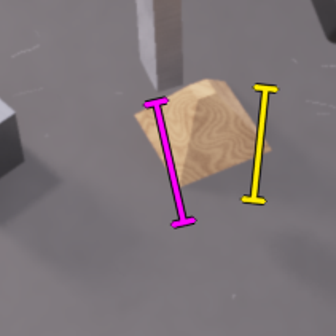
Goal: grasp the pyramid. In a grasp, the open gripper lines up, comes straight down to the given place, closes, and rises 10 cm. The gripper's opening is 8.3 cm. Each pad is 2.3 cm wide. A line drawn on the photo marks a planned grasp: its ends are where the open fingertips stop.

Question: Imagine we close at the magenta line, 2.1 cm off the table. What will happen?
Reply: A finger hits the pyramid on the way in.
